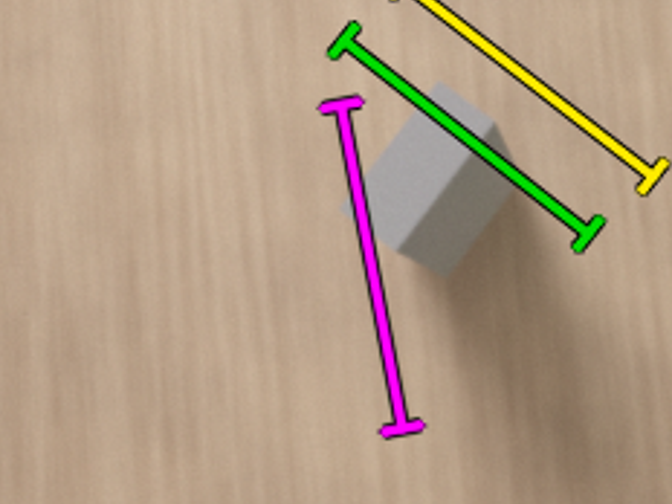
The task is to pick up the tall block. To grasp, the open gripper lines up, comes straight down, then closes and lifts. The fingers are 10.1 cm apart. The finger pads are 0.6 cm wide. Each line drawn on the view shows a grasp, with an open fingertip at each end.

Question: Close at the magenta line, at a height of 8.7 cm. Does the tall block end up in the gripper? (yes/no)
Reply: no
